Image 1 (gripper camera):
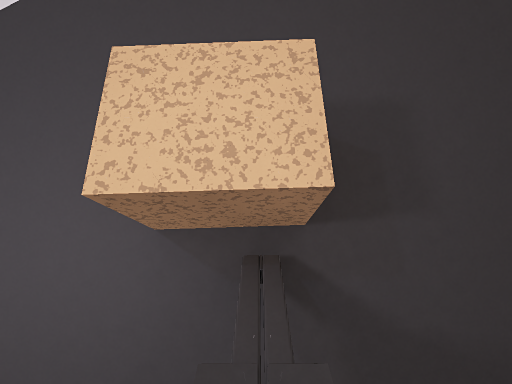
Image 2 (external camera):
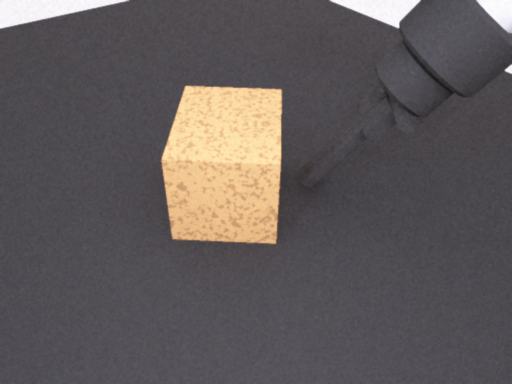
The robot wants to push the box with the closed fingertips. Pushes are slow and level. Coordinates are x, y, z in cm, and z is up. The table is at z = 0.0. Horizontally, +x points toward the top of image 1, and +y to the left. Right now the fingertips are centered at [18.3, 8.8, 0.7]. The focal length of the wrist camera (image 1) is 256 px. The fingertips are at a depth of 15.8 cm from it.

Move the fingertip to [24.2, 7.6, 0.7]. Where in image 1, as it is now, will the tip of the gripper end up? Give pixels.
[278, 174]

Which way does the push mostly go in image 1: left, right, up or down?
up

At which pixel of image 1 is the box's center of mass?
[222, 148]

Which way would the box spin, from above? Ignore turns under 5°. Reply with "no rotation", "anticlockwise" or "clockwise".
anticlockwise
